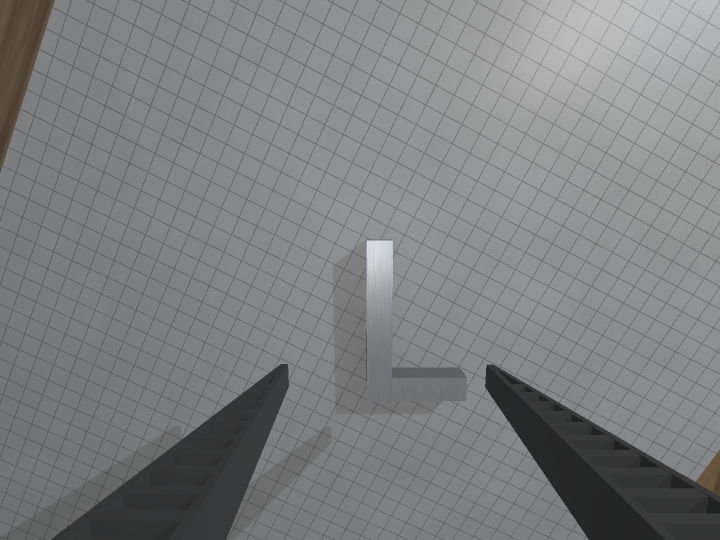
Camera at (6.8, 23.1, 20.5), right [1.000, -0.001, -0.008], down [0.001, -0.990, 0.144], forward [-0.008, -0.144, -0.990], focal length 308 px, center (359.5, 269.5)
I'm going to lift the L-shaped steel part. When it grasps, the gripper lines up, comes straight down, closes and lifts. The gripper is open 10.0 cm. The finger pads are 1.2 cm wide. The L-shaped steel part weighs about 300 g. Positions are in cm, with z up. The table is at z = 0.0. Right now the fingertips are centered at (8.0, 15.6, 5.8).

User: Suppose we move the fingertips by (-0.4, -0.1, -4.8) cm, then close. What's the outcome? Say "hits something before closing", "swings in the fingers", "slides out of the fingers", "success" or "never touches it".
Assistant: success

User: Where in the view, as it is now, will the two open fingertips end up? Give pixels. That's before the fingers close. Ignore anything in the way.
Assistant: (299, 341) and (450, 341)

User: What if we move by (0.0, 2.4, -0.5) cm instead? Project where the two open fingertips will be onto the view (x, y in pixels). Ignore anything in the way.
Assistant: (289, 327) and (484, 327)

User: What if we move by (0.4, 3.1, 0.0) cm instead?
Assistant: (294, 315) and (497, 315)

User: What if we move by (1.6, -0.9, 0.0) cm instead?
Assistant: (321, 392) and (517, 393)

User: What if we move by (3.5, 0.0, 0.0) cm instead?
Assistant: (357, 375) and (555, 376)

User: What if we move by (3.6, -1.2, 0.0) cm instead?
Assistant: (359, 397) and (555, 398)

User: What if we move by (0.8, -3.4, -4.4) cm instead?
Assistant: (317, 391) and (468, 391)

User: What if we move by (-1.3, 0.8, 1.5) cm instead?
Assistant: (252, 374) and (471, 374)
